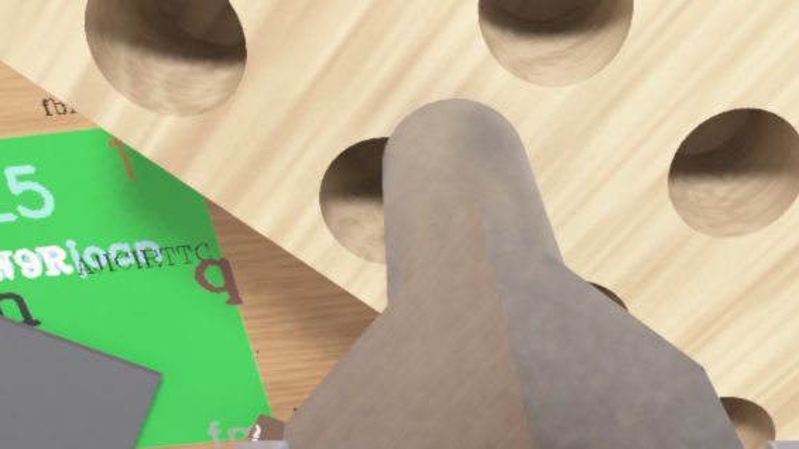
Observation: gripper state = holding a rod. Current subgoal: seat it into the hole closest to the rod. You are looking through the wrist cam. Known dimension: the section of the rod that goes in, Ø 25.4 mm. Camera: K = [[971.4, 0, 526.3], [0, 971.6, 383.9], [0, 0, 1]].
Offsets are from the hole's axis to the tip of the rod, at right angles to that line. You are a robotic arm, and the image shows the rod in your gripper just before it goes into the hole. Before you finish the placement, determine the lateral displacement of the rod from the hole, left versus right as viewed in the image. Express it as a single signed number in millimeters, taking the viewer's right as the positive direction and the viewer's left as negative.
+10.9 mm

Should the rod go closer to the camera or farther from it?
Farther

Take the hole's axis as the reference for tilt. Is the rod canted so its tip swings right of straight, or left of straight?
Left

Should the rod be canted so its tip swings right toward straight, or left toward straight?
Right

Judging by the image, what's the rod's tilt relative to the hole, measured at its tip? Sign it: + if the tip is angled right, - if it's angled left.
-5°
